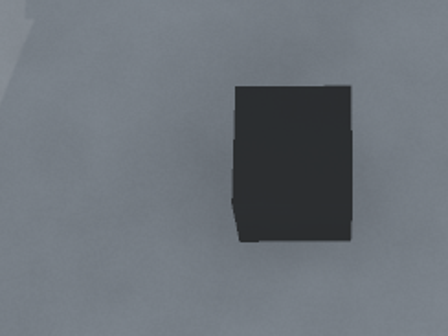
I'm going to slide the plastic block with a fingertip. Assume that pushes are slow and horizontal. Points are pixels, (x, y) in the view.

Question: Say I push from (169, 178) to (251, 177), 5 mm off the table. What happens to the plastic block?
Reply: It slides along with almost no turn.
